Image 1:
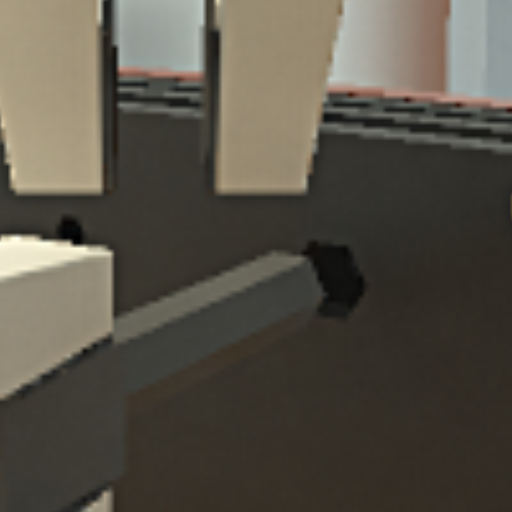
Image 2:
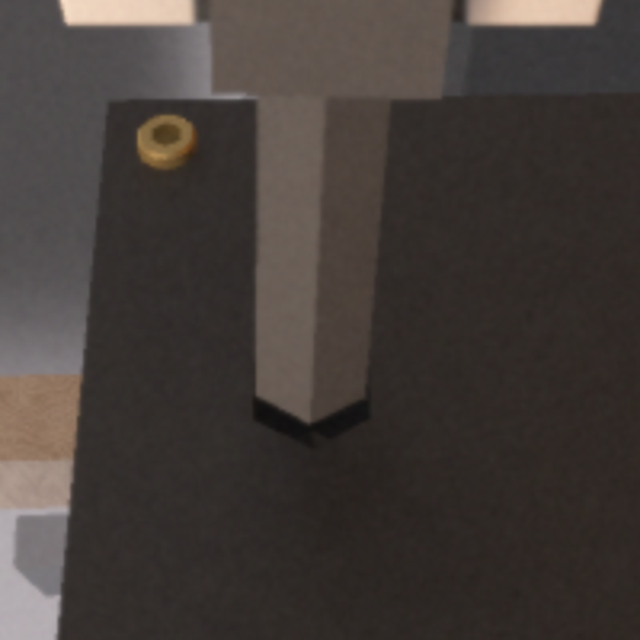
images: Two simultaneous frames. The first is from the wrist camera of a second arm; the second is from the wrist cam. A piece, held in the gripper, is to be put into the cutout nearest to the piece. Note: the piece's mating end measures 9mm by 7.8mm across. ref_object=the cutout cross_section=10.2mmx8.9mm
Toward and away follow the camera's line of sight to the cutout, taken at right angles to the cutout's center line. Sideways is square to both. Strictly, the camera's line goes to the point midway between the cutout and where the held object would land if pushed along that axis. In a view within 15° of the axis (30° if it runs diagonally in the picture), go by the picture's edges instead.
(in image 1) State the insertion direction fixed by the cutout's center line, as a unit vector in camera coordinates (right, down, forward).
[0.59, -0.15, 0.79]
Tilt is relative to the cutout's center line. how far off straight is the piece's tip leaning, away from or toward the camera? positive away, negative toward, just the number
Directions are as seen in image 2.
+1.7°
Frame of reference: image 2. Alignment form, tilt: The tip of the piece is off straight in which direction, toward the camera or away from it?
The tip is off straight by 1.7° away from the camera.
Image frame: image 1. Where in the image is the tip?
(291, 288)
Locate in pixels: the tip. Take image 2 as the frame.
(310, 369)
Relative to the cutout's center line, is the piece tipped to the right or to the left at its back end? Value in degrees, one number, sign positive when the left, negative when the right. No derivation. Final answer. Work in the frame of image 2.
-1.6
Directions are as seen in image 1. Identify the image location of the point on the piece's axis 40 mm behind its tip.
(48, 400)
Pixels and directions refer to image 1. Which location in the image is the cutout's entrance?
(328, 280)
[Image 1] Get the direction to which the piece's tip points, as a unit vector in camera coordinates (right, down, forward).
[0.62, -0.18, 0.77]
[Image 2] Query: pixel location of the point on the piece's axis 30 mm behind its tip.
(323, 97)
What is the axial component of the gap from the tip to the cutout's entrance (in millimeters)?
5.4 mm
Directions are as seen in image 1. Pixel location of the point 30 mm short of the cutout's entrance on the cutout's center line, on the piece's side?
(178, 350)
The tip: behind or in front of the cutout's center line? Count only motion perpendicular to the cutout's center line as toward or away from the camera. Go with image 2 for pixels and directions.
in front
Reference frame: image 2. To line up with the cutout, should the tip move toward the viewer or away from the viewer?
away
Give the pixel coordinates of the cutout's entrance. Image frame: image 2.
(311, 389)
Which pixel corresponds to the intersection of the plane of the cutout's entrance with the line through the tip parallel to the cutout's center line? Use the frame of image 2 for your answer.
(310, 410)
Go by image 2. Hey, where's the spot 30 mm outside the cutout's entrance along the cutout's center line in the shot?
(310, 123)
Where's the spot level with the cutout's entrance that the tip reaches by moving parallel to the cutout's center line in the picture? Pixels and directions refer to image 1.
(314, 277)
